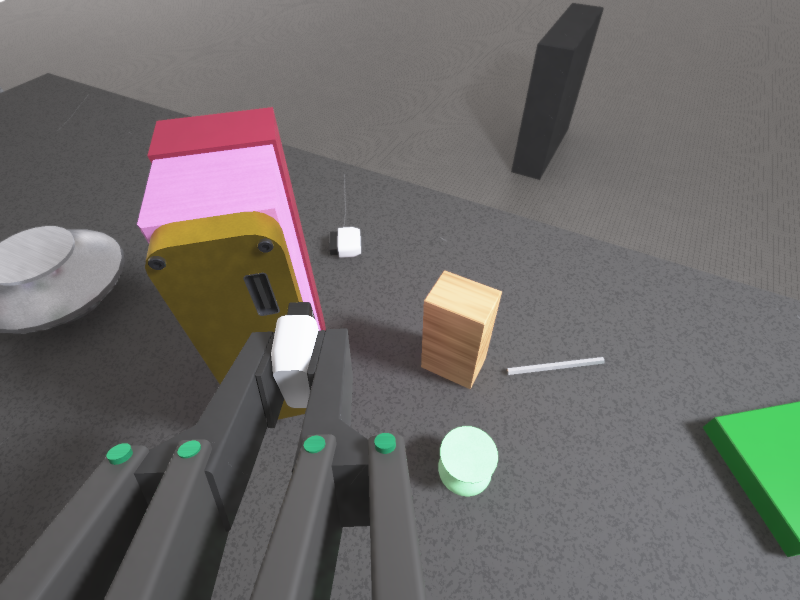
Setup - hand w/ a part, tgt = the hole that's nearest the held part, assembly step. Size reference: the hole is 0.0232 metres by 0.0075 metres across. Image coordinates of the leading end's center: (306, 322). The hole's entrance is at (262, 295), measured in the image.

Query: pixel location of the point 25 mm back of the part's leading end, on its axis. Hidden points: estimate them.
(297, 388)
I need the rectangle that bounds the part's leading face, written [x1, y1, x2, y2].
[287, 301, 322, 342]
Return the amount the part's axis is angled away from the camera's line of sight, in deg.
54°
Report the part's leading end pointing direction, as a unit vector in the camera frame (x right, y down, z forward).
[-0.03, -0.77, 0.64]
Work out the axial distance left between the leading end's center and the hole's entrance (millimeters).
25.9 mm
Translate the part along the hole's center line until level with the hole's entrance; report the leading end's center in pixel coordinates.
(300, 270)
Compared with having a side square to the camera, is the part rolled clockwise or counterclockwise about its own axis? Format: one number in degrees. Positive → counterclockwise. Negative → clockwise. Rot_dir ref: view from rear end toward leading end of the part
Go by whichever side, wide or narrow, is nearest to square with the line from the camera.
15
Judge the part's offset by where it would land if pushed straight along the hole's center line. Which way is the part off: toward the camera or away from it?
Toward the camera, 12.9 mm.
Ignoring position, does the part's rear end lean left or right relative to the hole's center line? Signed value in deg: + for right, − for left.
-11
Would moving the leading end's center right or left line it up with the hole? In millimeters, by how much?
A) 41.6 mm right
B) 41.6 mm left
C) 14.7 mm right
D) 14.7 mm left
D
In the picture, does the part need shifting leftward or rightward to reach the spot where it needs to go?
It needs shifting leftward.
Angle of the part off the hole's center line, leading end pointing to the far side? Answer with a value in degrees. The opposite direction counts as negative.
-2
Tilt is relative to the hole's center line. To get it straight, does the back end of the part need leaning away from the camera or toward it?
Toward the camera
